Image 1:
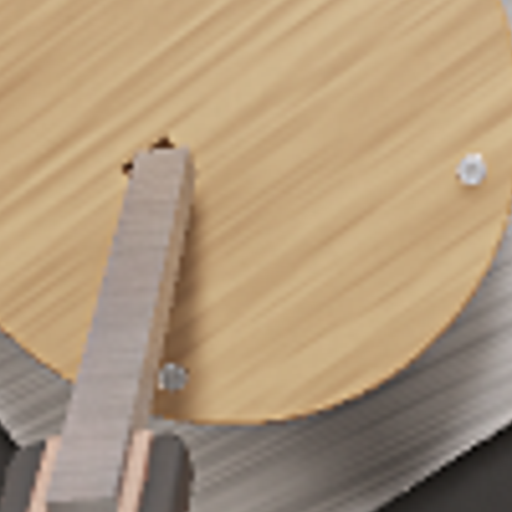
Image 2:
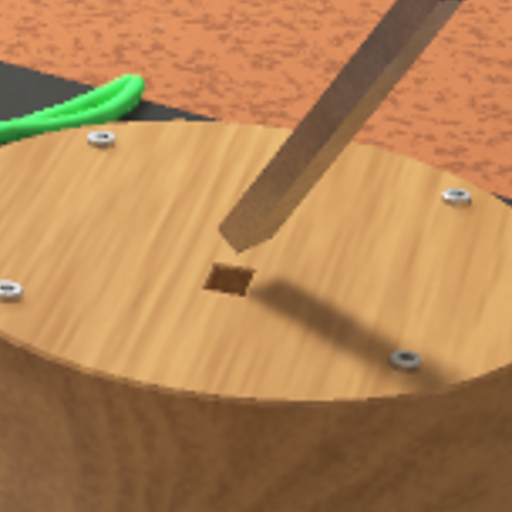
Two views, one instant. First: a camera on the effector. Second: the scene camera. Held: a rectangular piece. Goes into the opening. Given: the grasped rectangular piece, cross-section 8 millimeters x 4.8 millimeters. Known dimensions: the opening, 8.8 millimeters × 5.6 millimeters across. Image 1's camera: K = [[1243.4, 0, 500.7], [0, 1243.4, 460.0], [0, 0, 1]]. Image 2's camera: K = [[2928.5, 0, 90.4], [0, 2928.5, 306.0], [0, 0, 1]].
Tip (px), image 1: (166, 162)
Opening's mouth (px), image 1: (154, 169)
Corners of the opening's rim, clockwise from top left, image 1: (120, 170), (165, 138), (187, 168), (143, 200)
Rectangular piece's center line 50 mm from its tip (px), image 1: (114, 388)
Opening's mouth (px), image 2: (230, 279)
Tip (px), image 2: (244, 233)
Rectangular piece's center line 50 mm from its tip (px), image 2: (424, 7)
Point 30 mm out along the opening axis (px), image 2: (251, 86)
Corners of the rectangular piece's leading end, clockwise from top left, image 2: (216, 228), (251, 213), (271, 238), (237, 254)
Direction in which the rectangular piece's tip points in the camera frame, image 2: [-0.44, 0.58, 0.68]
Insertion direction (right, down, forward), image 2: [-0.08, 0.90, 0.44]
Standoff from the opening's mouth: 6 mm
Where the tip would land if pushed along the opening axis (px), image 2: (240, 270)
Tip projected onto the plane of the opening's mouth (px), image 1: (175, 160)

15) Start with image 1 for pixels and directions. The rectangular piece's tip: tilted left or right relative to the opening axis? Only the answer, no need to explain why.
Left

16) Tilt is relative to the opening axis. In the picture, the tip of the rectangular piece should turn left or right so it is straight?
right

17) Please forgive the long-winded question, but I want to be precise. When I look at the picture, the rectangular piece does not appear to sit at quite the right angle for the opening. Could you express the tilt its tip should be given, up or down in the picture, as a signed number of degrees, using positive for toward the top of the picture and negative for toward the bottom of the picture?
-31°

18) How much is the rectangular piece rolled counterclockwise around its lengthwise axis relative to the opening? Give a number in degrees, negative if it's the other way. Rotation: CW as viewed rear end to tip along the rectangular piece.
-28

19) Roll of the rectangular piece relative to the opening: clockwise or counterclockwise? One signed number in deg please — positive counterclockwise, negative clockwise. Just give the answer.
-28
